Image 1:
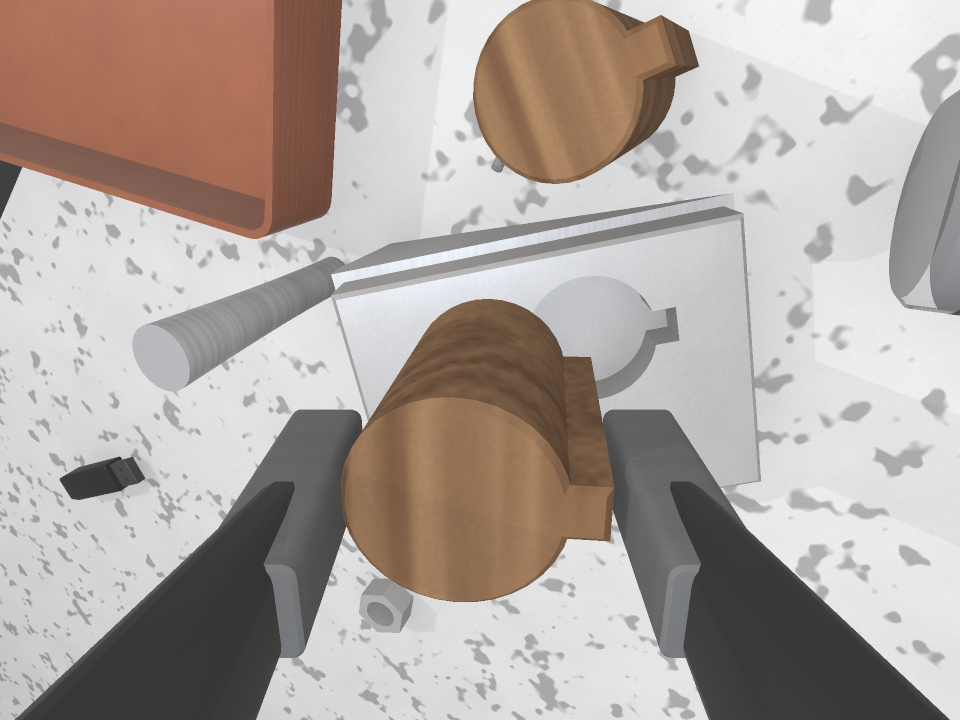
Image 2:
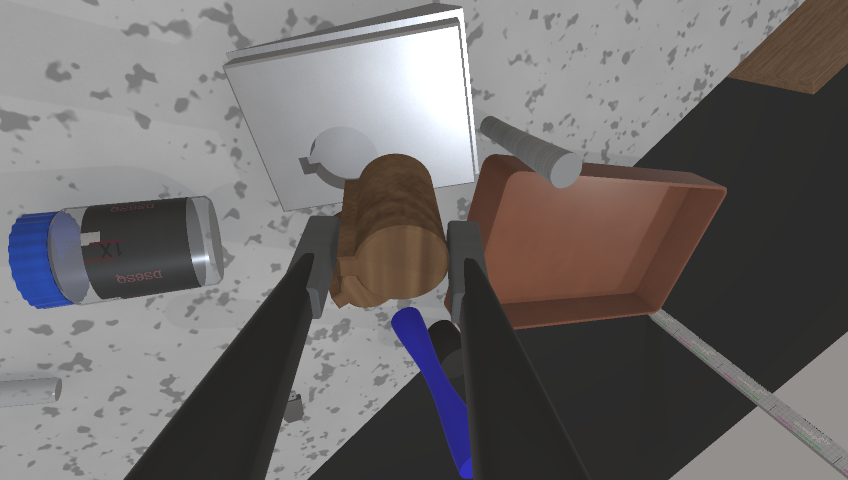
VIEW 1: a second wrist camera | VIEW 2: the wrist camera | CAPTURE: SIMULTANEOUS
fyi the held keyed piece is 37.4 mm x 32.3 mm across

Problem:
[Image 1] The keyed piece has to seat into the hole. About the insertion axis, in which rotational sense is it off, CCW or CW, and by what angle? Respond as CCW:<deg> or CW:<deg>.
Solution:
CW:11.6
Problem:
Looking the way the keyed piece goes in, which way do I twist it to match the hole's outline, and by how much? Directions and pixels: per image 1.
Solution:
Counterclockwise, 11.6°
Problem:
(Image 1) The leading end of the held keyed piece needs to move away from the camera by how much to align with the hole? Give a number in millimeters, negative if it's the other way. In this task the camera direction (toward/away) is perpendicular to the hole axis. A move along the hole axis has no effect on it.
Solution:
6
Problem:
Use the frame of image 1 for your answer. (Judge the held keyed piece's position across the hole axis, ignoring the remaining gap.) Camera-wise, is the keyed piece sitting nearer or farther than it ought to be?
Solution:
nearer
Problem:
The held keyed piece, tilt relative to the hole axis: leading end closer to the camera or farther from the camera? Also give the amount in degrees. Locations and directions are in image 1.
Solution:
Farther, 1.7°
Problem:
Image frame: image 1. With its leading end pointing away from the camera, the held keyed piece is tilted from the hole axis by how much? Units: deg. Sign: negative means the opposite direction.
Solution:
1.7
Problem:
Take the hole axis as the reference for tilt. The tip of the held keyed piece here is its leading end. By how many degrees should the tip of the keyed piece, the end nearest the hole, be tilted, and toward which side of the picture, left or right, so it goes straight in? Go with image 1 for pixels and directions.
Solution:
4.3° to the left
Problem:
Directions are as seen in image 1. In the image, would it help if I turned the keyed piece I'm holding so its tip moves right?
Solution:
No
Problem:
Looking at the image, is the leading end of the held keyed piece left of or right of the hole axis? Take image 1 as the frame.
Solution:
Left
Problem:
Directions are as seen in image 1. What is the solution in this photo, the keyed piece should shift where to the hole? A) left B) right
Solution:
B
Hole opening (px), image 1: (591, 340)
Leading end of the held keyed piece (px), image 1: (489, 370)
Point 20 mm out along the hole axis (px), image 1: (603, 368)
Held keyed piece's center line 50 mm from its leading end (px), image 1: (457, 493)
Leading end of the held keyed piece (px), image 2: (395, 186)
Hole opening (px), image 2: (344, 159)
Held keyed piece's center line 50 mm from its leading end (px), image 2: (401, 258)
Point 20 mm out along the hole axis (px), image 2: (338, 179)
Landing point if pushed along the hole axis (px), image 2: (397, 162)
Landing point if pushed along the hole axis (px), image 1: (490, 336)
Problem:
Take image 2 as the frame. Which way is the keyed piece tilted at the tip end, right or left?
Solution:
Left
